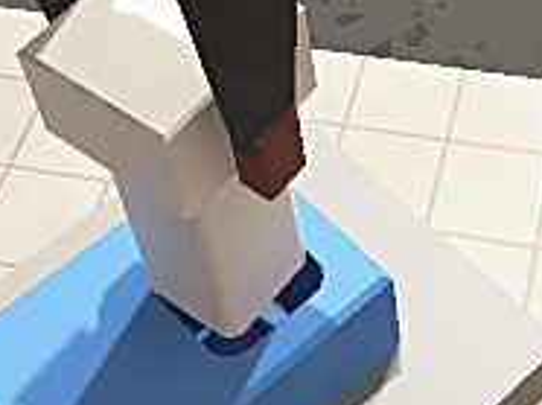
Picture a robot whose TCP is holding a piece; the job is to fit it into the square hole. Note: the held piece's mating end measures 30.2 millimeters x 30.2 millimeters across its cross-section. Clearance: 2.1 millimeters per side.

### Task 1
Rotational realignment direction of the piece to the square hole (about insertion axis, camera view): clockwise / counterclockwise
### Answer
clockwise
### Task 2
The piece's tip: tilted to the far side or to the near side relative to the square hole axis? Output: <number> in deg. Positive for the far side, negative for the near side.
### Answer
-0.9
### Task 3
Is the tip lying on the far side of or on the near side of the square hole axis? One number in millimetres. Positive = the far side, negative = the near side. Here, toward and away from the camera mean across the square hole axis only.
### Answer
1.0
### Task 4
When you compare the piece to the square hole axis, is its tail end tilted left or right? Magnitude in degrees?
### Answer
0.4° left
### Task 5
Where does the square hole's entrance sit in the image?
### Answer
(237, 277)
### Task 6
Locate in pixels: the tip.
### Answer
(228, 268)
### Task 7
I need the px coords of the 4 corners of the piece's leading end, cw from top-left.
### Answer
(223, 198), (312, 254), (233, 344), (142, 282)
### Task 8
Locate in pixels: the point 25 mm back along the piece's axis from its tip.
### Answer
(211, 211)
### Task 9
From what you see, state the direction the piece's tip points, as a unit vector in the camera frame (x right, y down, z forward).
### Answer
[0.06, 0.71, 0.70]
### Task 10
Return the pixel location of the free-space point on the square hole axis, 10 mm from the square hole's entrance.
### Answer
(231, 255)
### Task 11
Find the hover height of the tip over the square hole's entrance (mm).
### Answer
3.6
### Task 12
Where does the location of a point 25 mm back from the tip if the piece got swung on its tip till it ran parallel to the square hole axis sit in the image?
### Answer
(213, 212)
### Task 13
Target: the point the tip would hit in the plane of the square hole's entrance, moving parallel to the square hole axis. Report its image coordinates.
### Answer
(230, 276)
